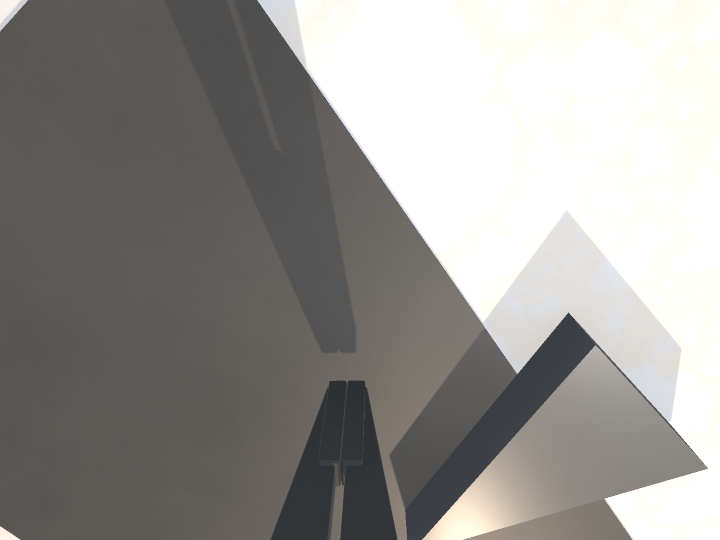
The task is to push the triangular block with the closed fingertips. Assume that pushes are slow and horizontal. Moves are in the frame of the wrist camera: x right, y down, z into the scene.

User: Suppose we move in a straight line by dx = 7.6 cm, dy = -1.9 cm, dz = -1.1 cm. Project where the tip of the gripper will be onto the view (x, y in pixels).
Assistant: [617, 336]

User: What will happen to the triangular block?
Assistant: It slides, and turns clockwise by about 20° (seen from above).
